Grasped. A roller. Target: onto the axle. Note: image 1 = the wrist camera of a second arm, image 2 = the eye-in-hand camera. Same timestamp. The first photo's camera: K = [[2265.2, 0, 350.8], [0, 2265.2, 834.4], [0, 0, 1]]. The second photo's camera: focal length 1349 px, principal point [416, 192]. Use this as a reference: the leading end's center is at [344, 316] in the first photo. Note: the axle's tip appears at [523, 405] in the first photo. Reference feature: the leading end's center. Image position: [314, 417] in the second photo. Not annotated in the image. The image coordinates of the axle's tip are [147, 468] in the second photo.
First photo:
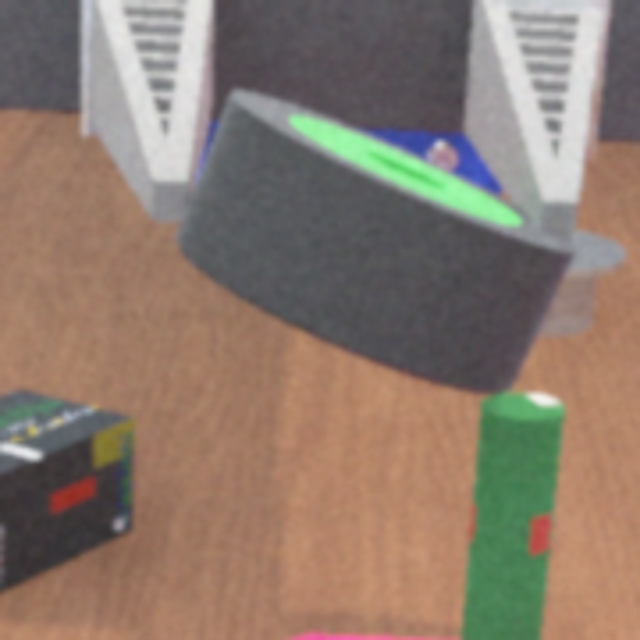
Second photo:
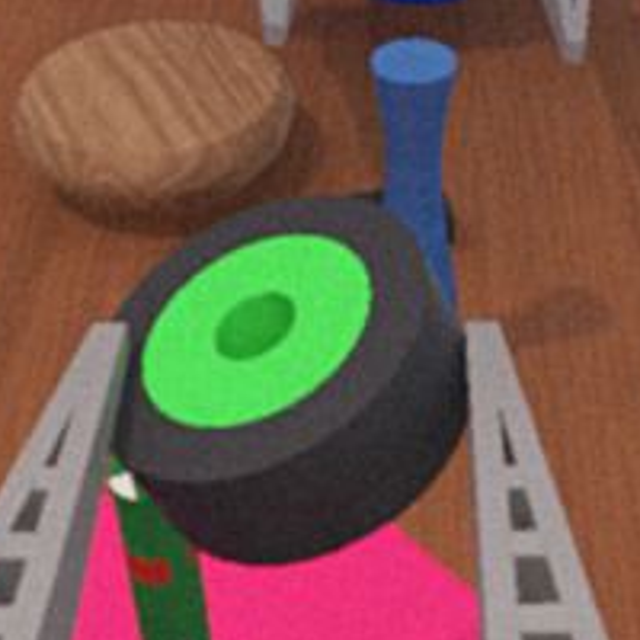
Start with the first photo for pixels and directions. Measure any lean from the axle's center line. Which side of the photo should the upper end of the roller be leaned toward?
The left.
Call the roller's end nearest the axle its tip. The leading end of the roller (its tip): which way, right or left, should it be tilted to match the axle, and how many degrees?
Right, 20°
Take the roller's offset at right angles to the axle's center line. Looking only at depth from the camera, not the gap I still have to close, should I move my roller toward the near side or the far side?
Toward the far side.
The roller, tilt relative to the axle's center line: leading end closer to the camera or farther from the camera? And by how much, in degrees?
6° closer
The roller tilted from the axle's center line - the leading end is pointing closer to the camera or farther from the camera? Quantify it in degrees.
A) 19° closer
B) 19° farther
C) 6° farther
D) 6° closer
D
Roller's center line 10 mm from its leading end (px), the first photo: [379, 233]
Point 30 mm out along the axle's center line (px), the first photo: [548, 141]
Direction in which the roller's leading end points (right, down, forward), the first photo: [-0.40, 0.85, 0.36]
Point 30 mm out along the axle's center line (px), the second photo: [117, 287]
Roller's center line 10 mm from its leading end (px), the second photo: [281, 366]
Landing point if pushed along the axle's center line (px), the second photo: [317, 470]
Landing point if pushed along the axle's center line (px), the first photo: [339, 396]
